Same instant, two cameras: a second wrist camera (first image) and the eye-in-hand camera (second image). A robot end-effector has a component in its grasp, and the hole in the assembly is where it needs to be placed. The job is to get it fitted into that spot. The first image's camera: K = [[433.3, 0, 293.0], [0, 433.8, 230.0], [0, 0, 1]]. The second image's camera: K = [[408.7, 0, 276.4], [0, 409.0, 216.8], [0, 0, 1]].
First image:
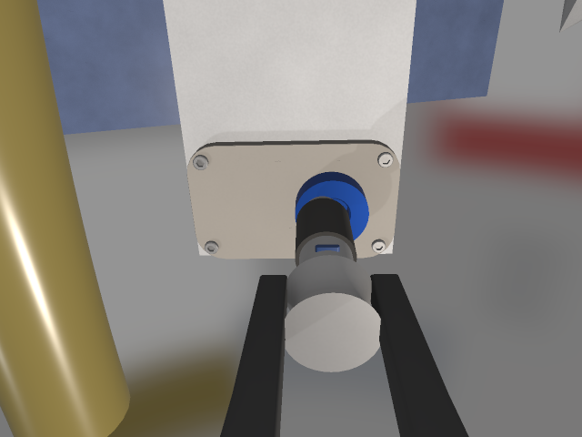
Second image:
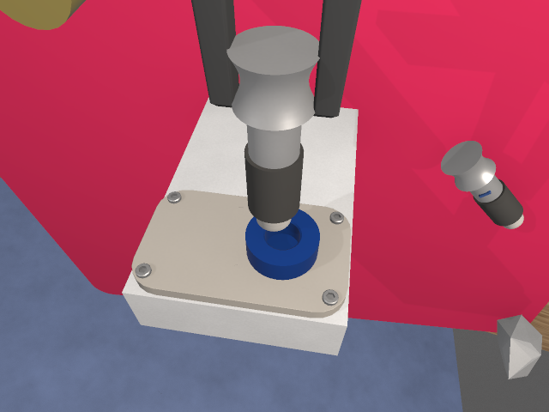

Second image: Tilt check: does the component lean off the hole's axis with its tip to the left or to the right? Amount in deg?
0°
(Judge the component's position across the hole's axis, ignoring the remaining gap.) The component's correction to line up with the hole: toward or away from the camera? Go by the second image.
Toward
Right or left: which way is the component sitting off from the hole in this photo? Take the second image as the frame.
left
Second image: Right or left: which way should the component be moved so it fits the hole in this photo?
right
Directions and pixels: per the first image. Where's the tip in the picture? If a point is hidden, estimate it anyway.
(321, 211)
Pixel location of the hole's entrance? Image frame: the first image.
(331, 215)
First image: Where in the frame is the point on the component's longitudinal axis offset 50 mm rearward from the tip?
(329, 307)
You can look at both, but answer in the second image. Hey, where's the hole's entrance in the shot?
(282, 234)
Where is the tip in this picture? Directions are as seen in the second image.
(273, 218)
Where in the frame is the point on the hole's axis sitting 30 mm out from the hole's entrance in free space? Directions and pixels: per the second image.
(284, 168)
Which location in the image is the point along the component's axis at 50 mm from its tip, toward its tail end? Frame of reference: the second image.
(274, 84)
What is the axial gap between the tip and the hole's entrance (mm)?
3.8 mm
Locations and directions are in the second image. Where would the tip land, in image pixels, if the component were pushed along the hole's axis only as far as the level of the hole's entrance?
(273, 225)
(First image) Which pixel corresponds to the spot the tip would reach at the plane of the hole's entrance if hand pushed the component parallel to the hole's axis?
(321, 206)
